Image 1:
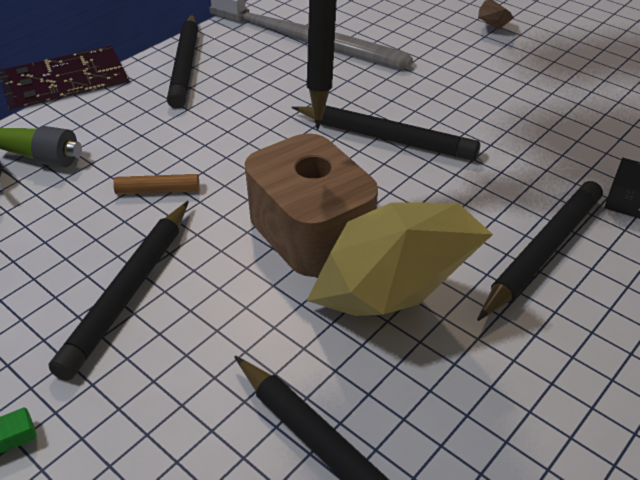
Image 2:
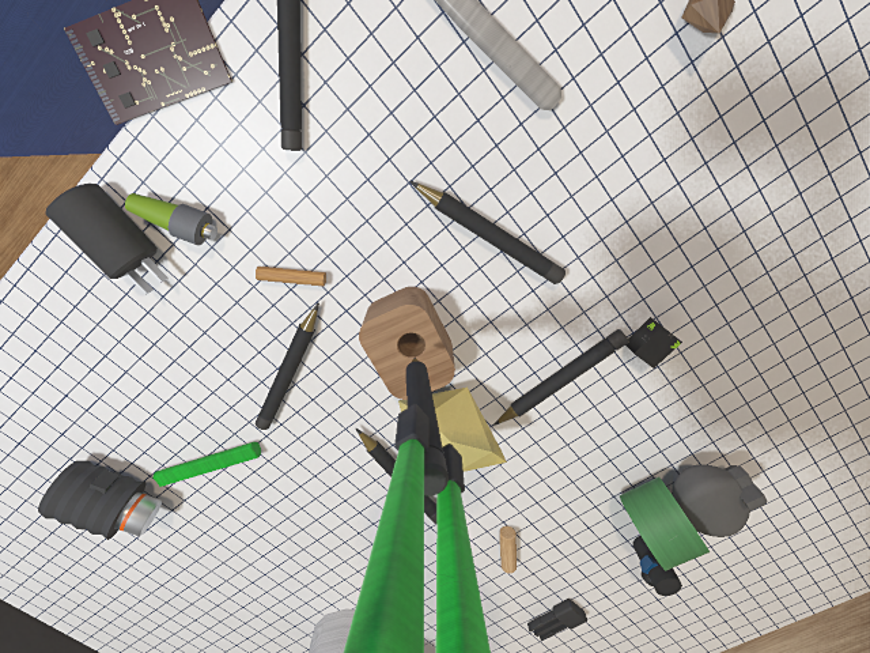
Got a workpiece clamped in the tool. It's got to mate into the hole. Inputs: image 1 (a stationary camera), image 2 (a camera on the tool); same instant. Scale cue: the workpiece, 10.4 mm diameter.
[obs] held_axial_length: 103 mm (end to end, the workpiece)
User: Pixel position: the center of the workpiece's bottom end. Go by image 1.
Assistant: (317, 128)
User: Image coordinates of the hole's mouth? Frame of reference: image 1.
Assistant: (313, 166)
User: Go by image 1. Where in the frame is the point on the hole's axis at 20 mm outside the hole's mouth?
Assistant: (312, 128)
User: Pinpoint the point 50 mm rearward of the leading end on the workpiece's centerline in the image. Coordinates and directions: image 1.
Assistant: (322, 7)
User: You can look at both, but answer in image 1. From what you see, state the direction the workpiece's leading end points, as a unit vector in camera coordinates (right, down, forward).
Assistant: [-0.04, 0.83, 0.55]
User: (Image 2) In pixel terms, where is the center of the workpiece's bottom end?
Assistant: (414, 358)
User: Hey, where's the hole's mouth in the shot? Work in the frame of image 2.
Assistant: (411, 345)
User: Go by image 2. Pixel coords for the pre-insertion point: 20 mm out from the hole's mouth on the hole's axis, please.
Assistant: (410, 363)
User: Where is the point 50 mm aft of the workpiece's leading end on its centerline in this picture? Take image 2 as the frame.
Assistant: (420, 399)
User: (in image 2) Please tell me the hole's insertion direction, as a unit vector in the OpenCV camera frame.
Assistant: [0.01, -0.38, 0.92]
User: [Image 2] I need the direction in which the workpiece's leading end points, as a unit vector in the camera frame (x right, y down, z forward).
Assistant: [-0.06, -0.23, 0.97]
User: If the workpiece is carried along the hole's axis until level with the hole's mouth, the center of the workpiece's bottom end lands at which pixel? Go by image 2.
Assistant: (415, 342)
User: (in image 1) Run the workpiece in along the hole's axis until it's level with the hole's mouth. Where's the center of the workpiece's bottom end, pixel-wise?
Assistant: (318, 163)
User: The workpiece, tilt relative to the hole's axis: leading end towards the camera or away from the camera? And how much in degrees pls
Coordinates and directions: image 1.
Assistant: Towards, 10°
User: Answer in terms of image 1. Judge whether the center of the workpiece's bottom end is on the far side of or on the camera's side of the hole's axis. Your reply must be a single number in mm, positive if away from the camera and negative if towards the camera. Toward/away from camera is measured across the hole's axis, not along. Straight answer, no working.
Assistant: 2
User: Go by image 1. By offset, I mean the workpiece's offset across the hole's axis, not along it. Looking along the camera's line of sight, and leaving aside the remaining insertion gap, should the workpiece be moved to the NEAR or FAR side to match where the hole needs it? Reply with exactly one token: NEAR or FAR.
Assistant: NEAR
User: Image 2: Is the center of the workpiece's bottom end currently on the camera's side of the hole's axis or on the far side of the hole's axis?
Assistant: Camera's side
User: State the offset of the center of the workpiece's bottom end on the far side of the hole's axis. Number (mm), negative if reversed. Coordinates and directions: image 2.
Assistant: -2
